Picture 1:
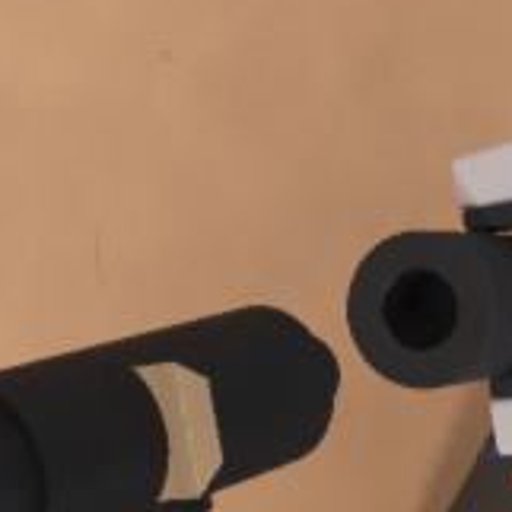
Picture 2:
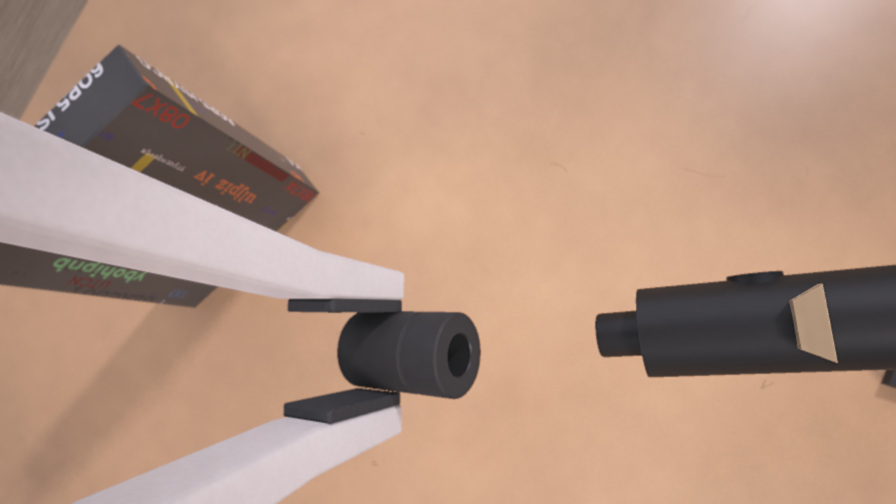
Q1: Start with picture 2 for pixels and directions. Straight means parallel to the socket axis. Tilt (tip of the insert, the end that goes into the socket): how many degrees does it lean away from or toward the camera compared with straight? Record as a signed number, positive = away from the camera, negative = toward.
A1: -7°
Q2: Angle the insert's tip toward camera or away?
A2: away
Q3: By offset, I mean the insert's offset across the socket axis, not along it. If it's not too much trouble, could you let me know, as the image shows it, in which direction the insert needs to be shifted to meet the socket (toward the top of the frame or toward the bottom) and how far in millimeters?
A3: Toward the bottom of the frame, 4.4 mm
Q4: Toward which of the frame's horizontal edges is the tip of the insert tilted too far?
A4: Toward the bottom edge
